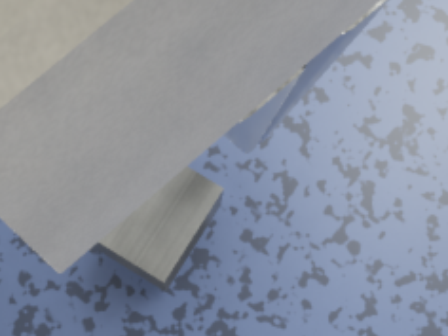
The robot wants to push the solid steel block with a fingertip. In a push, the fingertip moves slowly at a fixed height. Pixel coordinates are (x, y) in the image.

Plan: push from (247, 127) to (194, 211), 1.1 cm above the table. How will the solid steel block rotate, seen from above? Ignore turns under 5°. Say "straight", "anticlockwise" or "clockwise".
clockwise
